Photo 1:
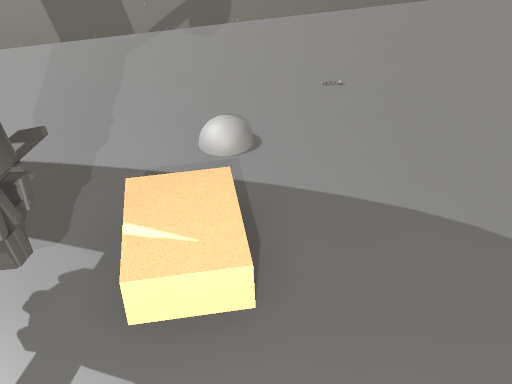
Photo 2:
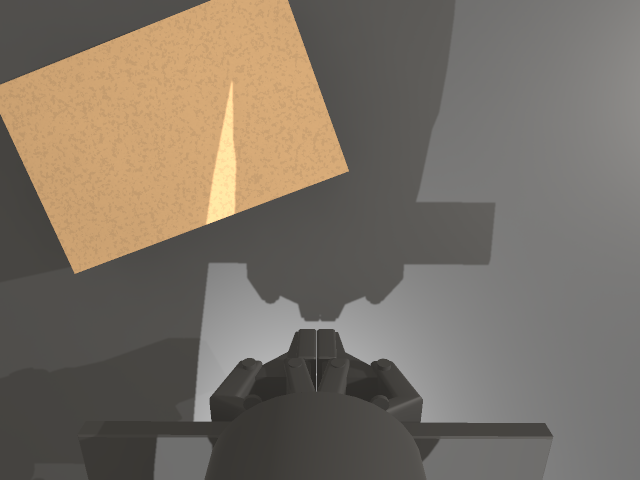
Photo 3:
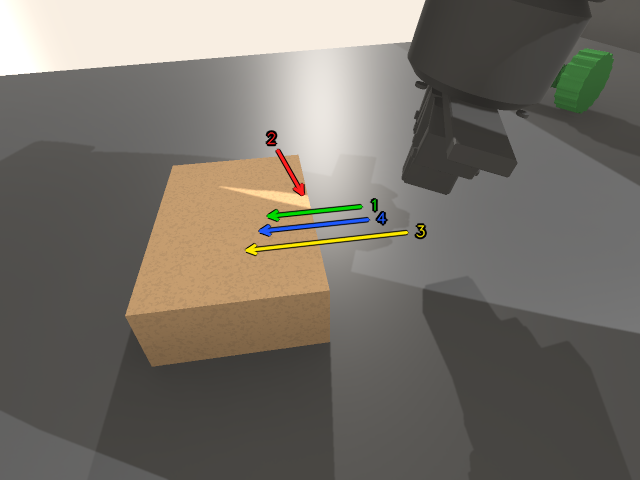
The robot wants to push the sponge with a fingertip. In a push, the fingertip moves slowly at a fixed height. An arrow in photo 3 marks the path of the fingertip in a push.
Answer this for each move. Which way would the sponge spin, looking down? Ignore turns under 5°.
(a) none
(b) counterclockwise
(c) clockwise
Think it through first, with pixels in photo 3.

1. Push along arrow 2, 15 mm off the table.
Center of mass: (239, 240)
Path: (277, 150) to (302, 193)
Looking along the push, its line passes 40 mm left of the center of mass.
Pushing on the left turns it clockwise.
Answer: c
